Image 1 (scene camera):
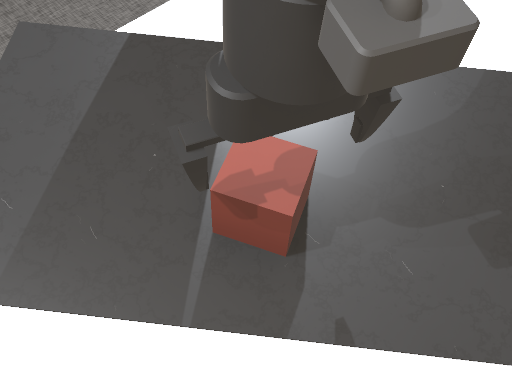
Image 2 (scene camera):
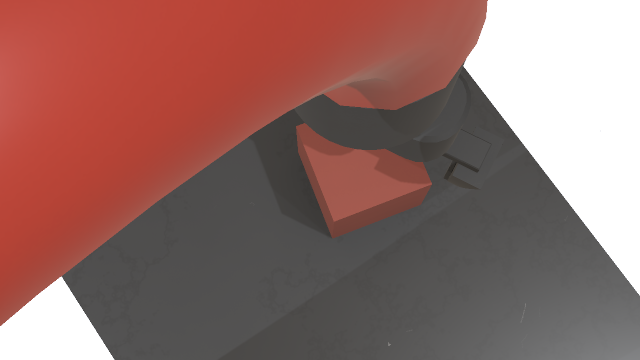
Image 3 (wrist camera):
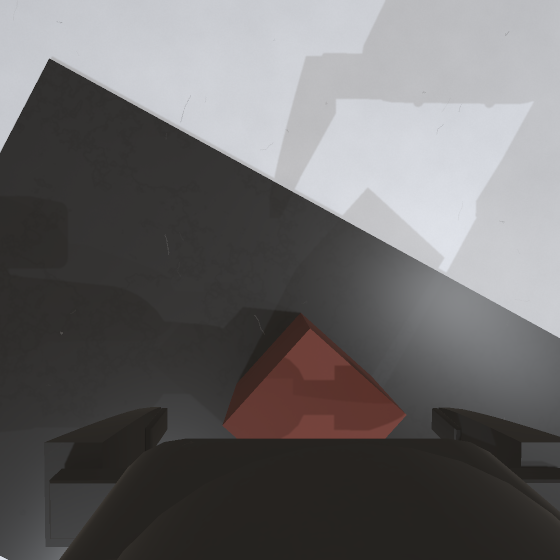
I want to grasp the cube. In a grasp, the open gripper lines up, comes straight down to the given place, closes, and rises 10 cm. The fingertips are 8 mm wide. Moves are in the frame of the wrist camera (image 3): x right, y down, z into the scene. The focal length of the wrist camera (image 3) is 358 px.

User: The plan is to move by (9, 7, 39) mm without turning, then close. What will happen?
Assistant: It's held firmly, and lifts cleanly.

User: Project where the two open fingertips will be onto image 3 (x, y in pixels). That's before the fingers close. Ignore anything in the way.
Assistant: (211, 401) and (416, 401)

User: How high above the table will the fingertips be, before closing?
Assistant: 34 mm
